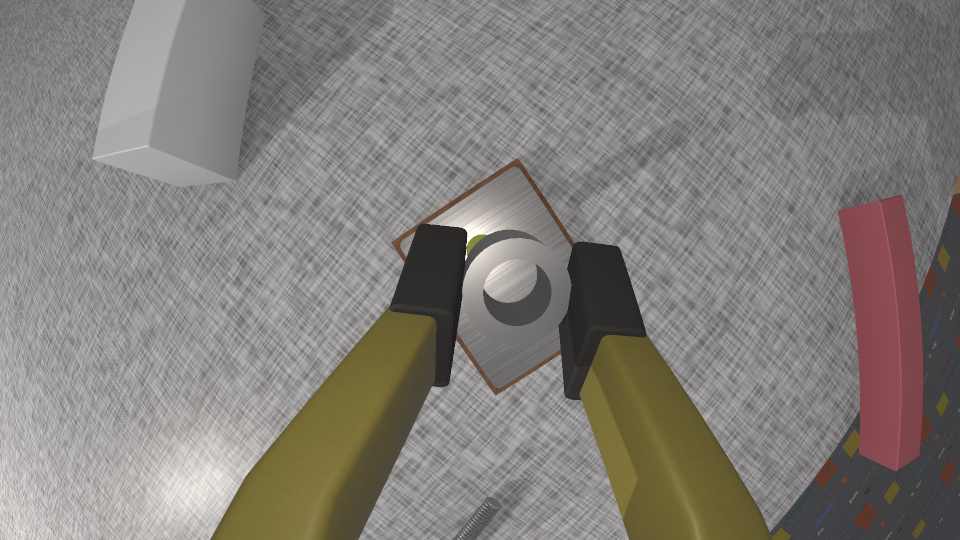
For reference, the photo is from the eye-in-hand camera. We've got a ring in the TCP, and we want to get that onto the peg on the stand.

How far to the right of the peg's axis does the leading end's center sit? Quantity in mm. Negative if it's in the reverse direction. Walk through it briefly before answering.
Leading end at (508, 275), peg at (482, 250)
Gap along the axis ≈ 27.7 mm
Pushed straight on, it lands at (503, 268)
Its miss has a component of 20.9 px to the right
Scale that way ≈ 3.46 px/mm
Offset = 20.9 / 3.46 = 6.0 mm
So: 6.0

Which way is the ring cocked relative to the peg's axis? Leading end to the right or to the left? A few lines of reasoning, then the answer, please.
Leading end at (508, 275)
10 mm back along its center line: (513, 284)
If it were straight, that would be at (511, 278)
The difference has a component of 1.7 px to the right
At about 4.89 px/mm, that's 1.7 / 4.89 = 0.3 mm
Its back end leans asin(0.3 / 10) = 2° that way, so its leading end points to the left
So: left

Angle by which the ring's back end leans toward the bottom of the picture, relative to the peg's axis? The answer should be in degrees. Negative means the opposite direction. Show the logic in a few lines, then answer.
Leading end at (508, 275)
10 mm back along its center line: (513, 284)
If it were straight, that would be at (511, 278)
The difference has a component of 6.2 px toward the bottom of the picture
At about 4.89 px/mm, that's 6.2 / 4.89 = 1.3 mm
Its back end leans asin(1.3 / 10) = 7° that way, so its leading end points toward the top of the picture
So: 7

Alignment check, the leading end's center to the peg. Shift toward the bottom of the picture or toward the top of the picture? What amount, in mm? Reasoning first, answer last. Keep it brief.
Leading end at (508, 275), peg at (482, 250)
Gap along the axis ≈ 27.7 mm
Pushed straight on, it lands at (503, 268)
Its miss has a component of 18.2 px toward the bottom of the picture
Scale that way ≈ 3.46 px/mm
Offset = 18.2 / 3.46 = 5.3 mm
So: up, 5.3 mm

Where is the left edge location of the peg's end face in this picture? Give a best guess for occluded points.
(466, 250)

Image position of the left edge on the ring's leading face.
(463, 275)

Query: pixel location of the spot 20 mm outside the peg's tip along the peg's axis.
(482, 251)

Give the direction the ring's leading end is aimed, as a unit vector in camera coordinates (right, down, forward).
[-0.03, -0.18, 0.98]

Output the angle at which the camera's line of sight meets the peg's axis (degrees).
1°

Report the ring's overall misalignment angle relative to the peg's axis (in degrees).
8°
